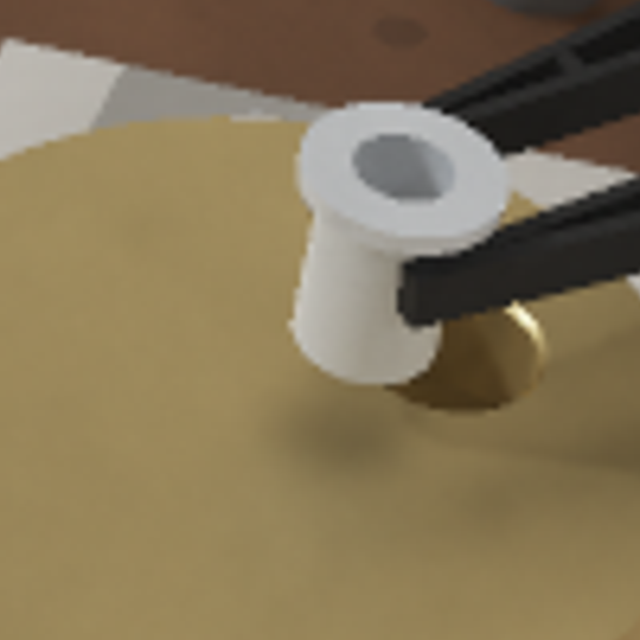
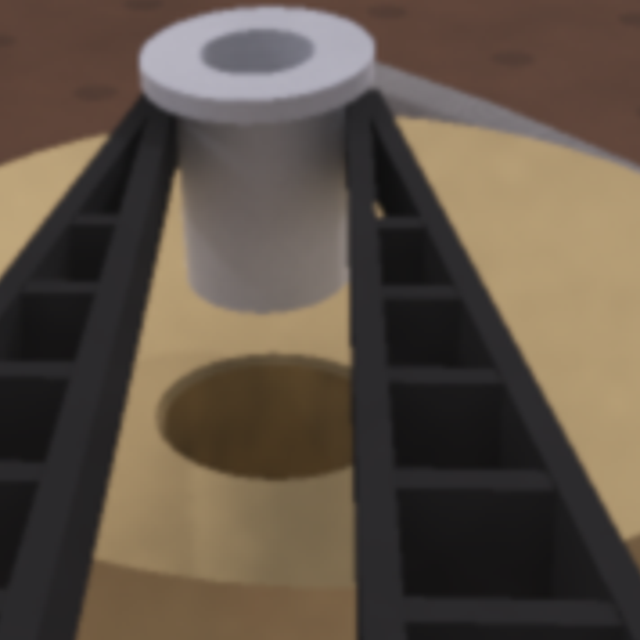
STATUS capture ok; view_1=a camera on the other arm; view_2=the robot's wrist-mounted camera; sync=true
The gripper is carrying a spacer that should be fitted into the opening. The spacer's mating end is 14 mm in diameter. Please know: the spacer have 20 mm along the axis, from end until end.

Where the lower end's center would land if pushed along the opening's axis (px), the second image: [269, 341]
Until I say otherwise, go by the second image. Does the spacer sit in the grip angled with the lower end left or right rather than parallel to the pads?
Right
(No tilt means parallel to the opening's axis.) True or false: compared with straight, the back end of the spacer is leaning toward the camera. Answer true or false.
true
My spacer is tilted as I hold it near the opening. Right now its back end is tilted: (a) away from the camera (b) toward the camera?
b
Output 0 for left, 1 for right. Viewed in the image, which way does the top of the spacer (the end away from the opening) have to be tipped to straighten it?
1
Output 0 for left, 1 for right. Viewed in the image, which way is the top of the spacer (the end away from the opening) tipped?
0
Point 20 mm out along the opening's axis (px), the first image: [482, 188]
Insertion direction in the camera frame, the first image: [-0.07, 0.70, 0.71]
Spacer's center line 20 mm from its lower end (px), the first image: [404, 169]
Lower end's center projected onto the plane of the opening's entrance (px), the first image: [357, 383]
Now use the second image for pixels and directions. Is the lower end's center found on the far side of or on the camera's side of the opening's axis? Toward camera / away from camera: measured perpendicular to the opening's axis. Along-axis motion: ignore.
Far side
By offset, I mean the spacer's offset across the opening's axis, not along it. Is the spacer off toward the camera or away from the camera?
away from the camera
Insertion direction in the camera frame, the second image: [0.01, 0.93, 0.37]
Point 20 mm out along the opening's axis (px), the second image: [275, 185]
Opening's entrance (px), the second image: [275, 413]
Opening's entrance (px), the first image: [452, 344]
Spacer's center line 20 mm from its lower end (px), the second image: [257, 53]
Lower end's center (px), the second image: [268, 271]
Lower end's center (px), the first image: [364, 333]
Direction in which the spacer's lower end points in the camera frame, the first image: [-0.14, 0.68, 0.72]
